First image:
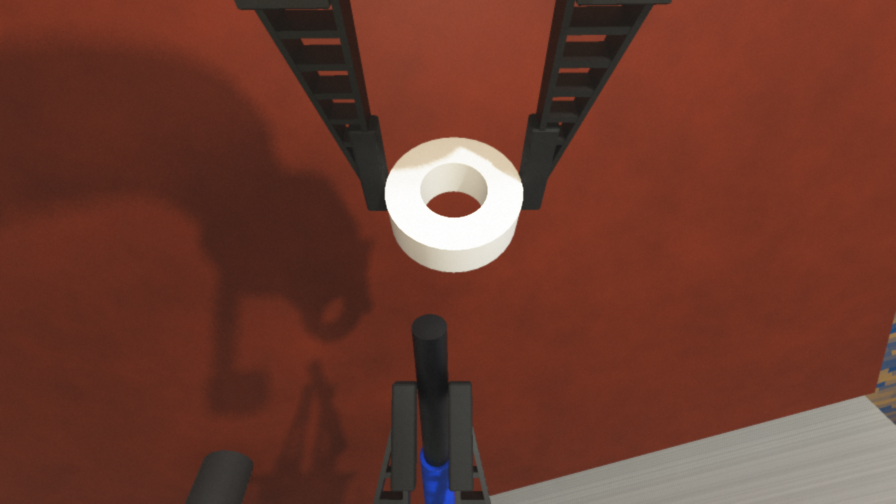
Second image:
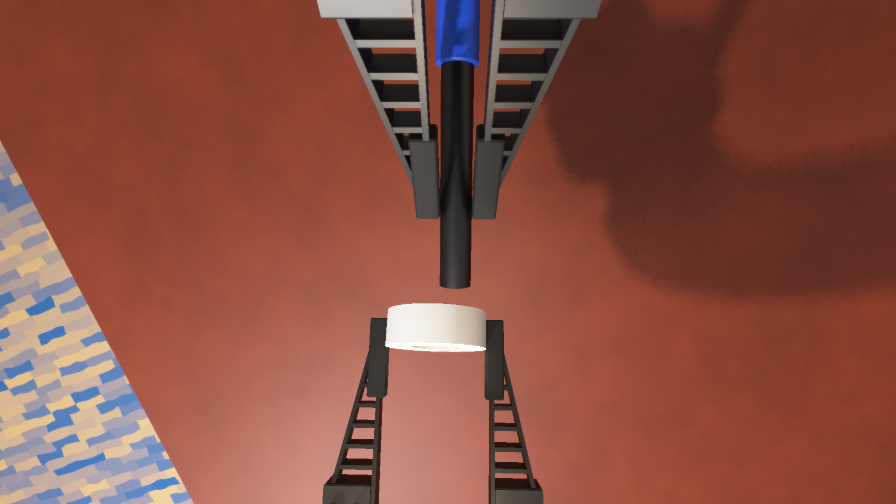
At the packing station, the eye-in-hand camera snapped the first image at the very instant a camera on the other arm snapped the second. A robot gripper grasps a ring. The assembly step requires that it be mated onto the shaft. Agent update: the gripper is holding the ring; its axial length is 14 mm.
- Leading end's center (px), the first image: [453, 216]
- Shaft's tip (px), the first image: [429, 326]
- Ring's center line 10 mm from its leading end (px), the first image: [453, 197]
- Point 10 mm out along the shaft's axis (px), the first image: [427, 299]
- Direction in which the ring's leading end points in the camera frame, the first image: [0.00, 0.47, 0.88]
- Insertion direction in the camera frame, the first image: [0.02, 0.81, 0.59]
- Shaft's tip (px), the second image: [455, 285]
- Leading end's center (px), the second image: [437, 311]
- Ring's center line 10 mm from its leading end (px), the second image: [436, 337]
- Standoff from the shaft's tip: 18 mm
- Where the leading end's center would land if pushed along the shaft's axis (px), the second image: [437, 267]
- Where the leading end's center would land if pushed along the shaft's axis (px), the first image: [454, 261]
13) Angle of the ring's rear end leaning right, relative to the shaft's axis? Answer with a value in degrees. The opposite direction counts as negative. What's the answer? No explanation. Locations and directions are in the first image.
-0.1
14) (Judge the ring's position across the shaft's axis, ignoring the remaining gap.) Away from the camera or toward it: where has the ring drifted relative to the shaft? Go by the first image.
Away from it
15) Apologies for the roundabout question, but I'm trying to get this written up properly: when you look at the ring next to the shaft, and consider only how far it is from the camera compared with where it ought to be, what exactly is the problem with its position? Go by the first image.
It's too far from the camera
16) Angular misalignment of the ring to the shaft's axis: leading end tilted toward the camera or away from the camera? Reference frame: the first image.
Away
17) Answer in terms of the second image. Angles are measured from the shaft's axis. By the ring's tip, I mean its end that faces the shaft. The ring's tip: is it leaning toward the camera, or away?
away
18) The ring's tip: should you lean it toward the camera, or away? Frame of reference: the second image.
toward
